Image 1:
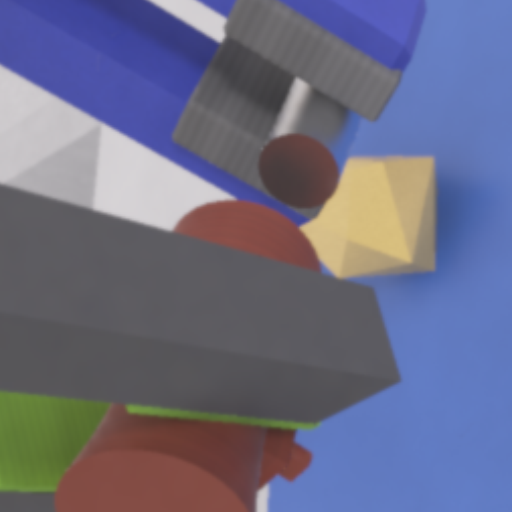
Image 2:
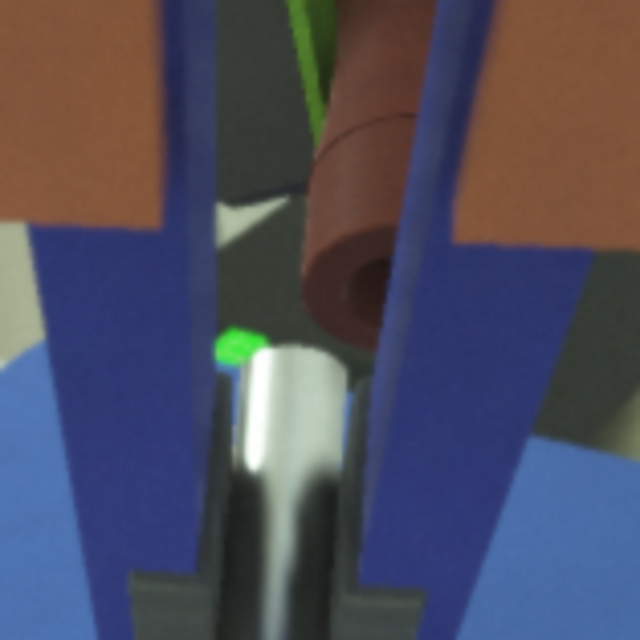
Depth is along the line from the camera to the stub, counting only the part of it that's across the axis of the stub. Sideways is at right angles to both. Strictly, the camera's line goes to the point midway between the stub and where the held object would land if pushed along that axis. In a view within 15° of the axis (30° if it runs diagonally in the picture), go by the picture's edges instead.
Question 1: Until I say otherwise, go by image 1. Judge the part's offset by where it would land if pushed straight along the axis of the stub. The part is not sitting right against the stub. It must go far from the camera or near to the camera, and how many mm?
Near to the camera, by 9.1 mm.
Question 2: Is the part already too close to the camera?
No
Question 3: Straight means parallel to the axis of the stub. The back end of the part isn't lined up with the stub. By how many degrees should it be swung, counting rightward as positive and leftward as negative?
-2°
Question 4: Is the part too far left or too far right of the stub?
left
